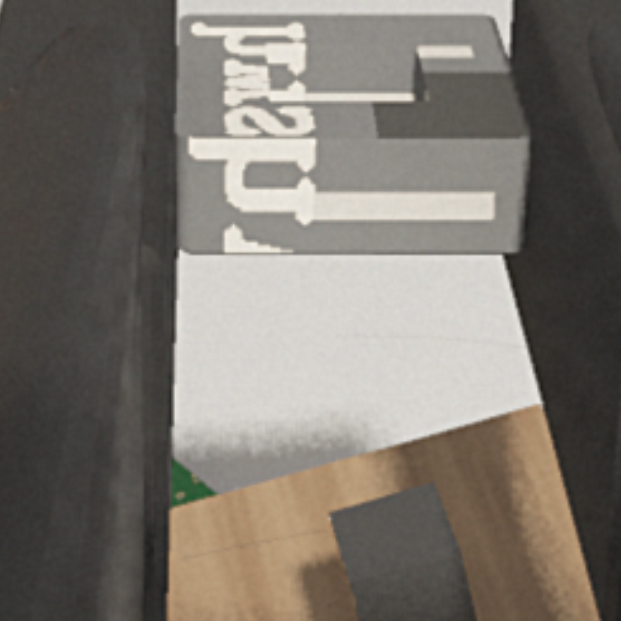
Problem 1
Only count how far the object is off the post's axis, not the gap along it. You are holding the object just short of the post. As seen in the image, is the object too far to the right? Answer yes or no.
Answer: Yes
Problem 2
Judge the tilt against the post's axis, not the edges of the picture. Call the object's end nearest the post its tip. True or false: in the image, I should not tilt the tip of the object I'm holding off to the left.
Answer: True
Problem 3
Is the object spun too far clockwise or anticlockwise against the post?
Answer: clockwise
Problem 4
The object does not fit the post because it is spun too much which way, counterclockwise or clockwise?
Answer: clockwise
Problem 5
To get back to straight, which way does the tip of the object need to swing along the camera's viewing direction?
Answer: Away from the camera
